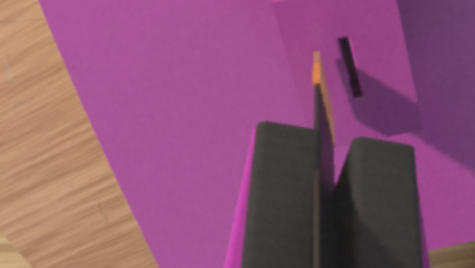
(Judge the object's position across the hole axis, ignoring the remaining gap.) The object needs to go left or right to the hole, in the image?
Right
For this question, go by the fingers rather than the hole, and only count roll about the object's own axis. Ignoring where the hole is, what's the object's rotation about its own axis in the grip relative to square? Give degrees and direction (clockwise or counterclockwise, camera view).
24° counterclockwise
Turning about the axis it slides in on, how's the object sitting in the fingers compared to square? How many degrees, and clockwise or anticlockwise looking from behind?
24 degrees anticlockwise
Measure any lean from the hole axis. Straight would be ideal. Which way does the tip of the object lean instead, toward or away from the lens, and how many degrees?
Away from the lens, 5°
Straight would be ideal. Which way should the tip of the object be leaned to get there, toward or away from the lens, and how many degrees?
Toward the lens, 5°
